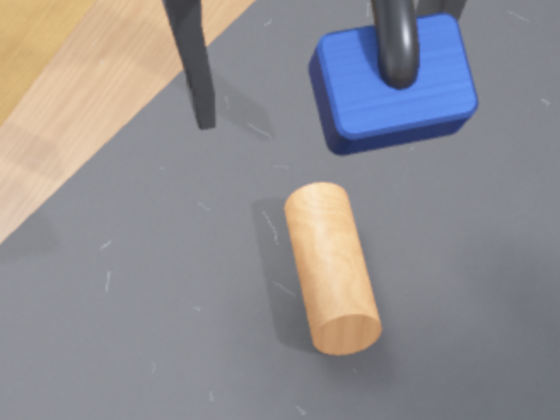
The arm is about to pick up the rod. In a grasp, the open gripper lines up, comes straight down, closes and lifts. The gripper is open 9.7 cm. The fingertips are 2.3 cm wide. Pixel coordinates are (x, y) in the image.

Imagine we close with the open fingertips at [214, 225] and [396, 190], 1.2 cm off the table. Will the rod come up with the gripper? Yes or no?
Yes
